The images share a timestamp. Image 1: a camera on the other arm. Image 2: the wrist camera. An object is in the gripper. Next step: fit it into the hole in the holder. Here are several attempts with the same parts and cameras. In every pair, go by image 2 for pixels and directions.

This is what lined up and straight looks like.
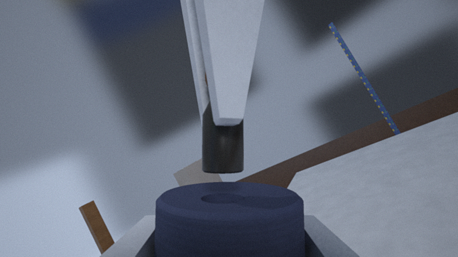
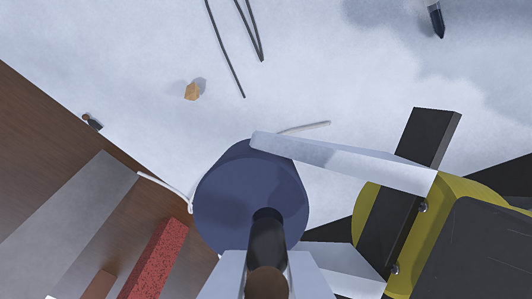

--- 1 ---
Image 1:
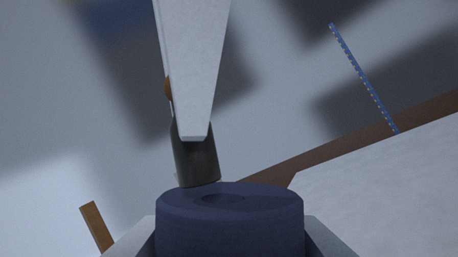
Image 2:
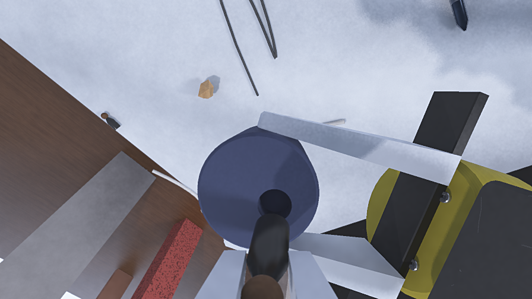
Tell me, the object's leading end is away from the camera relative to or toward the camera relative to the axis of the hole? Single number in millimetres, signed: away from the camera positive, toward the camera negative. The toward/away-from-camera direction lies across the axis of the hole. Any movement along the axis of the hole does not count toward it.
+6.3

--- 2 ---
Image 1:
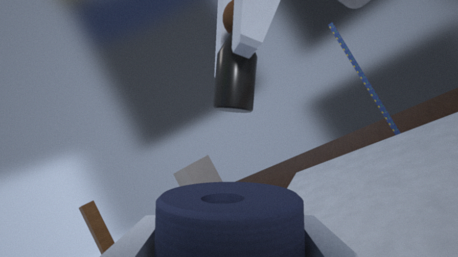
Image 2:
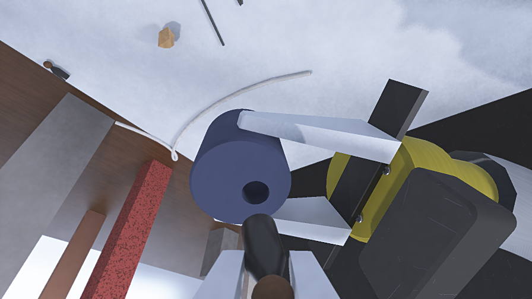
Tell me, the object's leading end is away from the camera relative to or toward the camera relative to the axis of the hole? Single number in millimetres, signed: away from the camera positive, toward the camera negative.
-2.9
